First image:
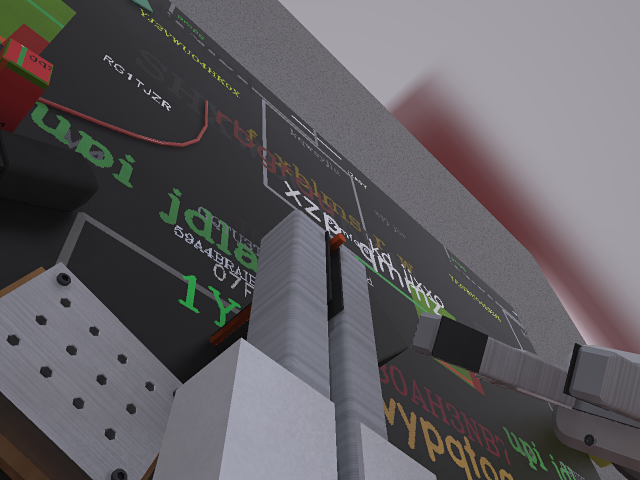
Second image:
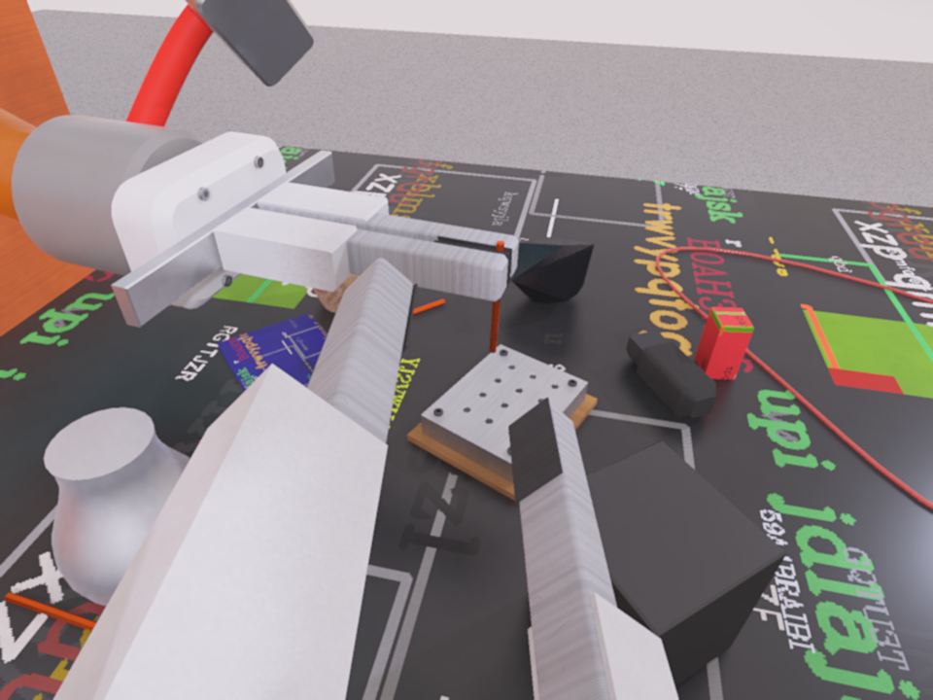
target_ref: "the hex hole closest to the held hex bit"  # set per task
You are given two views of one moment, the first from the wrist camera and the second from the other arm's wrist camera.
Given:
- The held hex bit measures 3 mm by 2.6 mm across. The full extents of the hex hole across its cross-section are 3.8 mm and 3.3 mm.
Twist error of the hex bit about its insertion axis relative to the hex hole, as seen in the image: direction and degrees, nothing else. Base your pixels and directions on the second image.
counterclockwise 17°

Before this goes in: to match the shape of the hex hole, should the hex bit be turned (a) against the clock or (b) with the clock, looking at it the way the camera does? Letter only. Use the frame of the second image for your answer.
b
